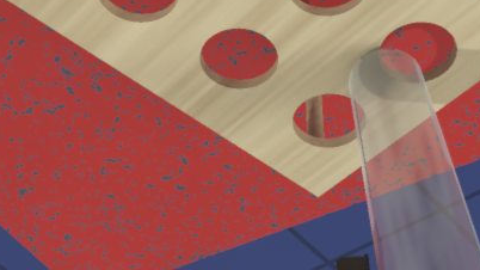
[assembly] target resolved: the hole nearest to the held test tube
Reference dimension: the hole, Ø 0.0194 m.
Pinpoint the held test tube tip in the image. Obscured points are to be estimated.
(384,78)
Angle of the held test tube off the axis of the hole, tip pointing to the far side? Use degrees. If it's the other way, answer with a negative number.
10
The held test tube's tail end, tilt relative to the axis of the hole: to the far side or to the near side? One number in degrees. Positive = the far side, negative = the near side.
-10
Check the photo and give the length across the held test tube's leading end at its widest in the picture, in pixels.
66 px
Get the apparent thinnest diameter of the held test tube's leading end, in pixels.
57 px
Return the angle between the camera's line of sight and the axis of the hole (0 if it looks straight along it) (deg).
41°
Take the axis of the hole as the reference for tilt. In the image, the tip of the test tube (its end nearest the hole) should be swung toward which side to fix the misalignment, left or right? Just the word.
right
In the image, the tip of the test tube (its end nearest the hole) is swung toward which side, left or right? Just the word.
left
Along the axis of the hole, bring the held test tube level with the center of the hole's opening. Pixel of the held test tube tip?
(383,70)
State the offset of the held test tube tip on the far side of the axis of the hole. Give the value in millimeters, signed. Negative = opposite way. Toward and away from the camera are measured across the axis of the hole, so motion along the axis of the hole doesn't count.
3.5
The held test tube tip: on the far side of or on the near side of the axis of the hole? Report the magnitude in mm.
far side, 3.5 mm
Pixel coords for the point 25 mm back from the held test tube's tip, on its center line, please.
(400,141)
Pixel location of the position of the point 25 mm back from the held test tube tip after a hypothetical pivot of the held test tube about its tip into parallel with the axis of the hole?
(398,157)
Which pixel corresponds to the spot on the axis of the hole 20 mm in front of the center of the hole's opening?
(432,111)
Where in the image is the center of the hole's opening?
(417,53)
